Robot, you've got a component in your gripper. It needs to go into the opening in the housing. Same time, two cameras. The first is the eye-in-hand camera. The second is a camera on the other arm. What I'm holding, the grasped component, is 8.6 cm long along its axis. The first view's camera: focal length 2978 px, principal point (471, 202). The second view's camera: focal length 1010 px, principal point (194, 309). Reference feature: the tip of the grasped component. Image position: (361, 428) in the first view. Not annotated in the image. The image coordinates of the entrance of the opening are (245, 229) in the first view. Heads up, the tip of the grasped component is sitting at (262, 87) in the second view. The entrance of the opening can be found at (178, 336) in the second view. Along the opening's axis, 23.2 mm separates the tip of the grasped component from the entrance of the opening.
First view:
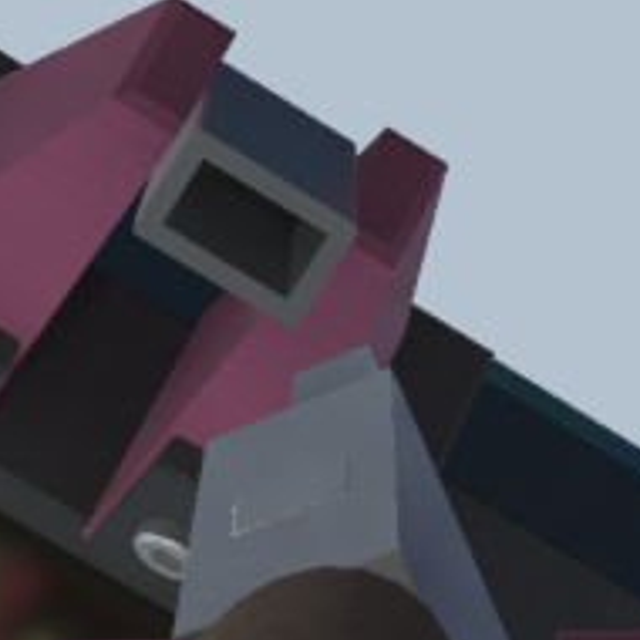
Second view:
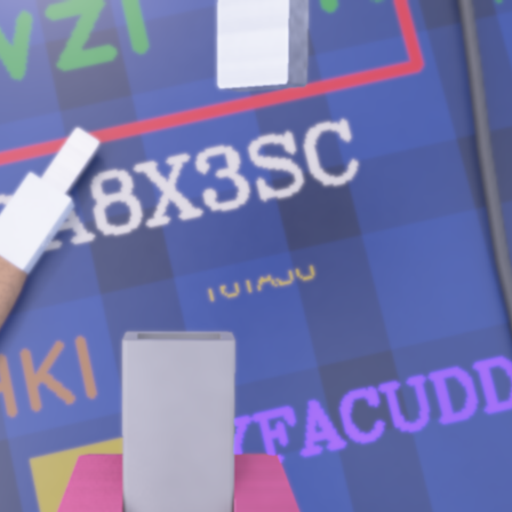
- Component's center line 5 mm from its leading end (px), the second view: (262, 32)

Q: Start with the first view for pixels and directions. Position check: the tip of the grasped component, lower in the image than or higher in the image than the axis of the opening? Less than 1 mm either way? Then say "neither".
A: Lower

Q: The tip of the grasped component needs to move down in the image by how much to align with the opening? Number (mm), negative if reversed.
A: -4.5
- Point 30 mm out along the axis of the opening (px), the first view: (220, 374)
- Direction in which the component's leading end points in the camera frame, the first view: [-0.04, -0.21, 0.98]
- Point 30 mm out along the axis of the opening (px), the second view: (179, 13)

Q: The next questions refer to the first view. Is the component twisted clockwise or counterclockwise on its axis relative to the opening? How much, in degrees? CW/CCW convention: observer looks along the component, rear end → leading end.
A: 35 degrees clockwise
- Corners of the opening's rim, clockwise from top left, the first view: (203, 157), (329, 234), (286, 300), (161, 223)
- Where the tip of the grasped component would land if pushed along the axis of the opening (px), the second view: (259, 336)

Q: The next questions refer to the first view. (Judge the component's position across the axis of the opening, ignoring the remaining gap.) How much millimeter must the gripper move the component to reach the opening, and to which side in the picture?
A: 6.2 mm to the left

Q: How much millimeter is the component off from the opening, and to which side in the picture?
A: 6.2 mm to the right
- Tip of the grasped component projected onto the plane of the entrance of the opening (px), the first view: (361, 309)
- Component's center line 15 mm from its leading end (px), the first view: (362, 528)
